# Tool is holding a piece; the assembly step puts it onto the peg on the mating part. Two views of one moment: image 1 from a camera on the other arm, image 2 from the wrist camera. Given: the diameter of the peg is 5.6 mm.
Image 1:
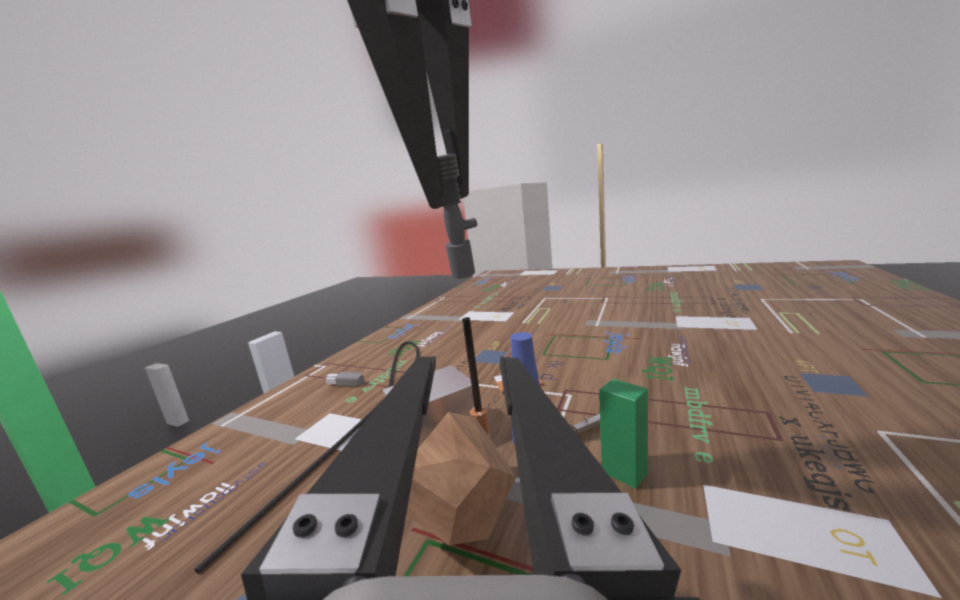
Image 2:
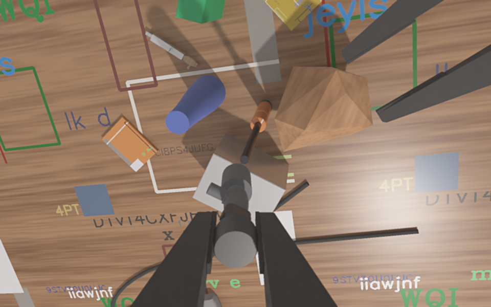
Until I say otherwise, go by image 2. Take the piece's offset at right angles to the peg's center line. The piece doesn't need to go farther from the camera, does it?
Yes, it does.

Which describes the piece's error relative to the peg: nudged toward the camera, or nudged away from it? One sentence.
It's nudged toward the camera.

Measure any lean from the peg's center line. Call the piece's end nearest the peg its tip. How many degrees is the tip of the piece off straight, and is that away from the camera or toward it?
7°, away from the camera

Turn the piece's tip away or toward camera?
toward

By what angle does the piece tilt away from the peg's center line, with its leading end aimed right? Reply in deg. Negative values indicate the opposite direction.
-8

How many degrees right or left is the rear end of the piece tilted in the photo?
8° right.
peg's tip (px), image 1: (466, 318)
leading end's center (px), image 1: (463, 274)
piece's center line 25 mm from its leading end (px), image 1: (456, 235)
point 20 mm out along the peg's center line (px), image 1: (462, 289)
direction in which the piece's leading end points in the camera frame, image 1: [0.15, 0.89, 0.43]
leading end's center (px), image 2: (236, 176)
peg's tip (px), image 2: (244, 160)
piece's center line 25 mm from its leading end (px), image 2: (236, 196)
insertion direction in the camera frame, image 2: [0.14, -0.37, 0.92]
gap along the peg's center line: 30.0 mm
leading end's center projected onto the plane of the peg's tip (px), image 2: (244, 155)
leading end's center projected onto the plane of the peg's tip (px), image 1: (469, 318)

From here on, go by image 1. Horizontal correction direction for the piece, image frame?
left

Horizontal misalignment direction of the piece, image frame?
right
